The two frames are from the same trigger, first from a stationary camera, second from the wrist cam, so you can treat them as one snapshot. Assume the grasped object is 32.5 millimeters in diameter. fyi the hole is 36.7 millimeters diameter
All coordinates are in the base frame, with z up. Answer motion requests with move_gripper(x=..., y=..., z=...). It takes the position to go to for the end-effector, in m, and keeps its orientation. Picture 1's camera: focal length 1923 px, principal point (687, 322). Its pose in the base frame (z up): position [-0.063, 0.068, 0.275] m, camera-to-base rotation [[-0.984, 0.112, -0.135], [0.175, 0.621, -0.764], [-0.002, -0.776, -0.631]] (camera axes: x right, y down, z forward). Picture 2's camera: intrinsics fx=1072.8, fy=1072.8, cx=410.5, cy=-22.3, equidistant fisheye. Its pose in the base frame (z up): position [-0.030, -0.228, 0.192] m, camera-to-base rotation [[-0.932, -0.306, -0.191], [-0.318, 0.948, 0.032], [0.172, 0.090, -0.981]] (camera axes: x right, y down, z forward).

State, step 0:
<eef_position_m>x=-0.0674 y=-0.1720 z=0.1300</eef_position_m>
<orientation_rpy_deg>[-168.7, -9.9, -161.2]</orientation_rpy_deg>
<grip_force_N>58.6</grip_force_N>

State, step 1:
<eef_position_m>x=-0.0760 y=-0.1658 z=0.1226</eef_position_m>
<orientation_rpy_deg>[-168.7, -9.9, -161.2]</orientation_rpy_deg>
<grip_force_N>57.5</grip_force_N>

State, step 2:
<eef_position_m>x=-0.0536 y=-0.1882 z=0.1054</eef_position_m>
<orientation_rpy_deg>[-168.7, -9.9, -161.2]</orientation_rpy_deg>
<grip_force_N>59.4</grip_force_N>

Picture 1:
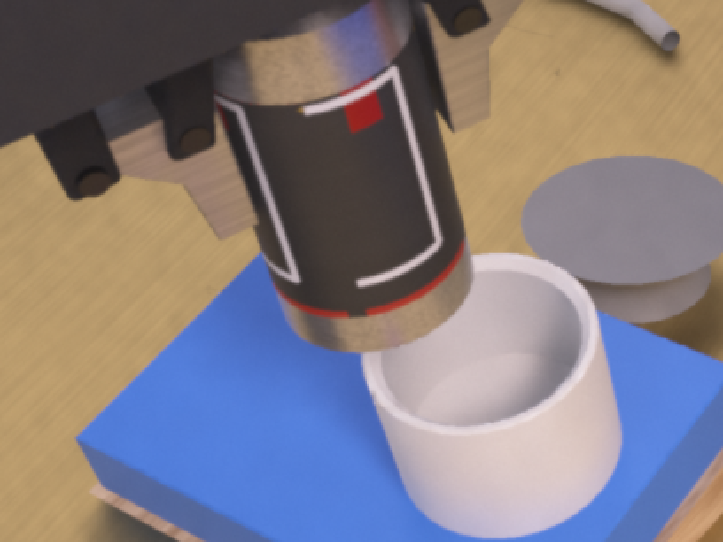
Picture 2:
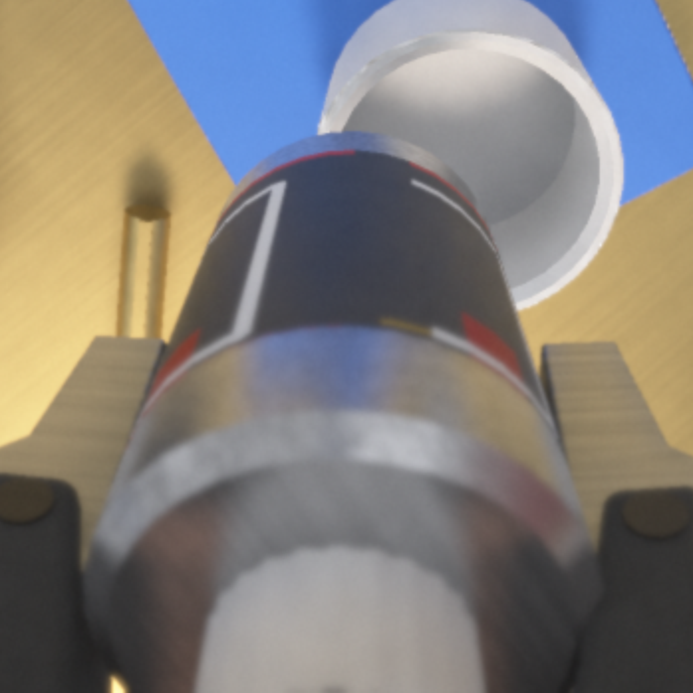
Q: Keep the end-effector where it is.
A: move_gripper(x=-0.0536, y=-0.1882, z=0.1054)
